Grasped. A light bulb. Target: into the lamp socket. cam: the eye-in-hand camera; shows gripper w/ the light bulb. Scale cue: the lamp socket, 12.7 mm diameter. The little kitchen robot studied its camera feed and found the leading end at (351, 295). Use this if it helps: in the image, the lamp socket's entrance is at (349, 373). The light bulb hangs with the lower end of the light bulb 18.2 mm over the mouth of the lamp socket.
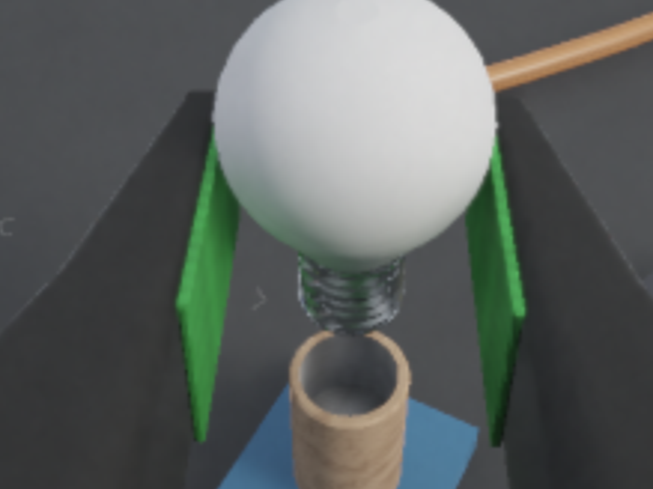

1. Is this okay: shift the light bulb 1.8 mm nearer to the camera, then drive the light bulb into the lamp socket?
Not yet. That move goes the wrong way. Tilt the light bulb's back end 2° further from the camera, pivoting on its leading end. Shift the light bulb 1.8 mm further from the camera. Then push it straight in.
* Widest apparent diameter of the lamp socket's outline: 99 px
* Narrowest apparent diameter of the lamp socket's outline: 83 px
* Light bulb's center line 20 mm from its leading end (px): (353, 175)
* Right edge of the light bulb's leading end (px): (401, 296)
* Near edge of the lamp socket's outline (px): (348, 416)
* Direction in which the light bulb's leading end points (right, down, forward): [-0.02, 0.69, 0.72]
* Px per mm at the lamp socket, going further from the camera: 6.6
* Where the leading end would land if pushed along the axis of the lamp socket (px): (349, 385)
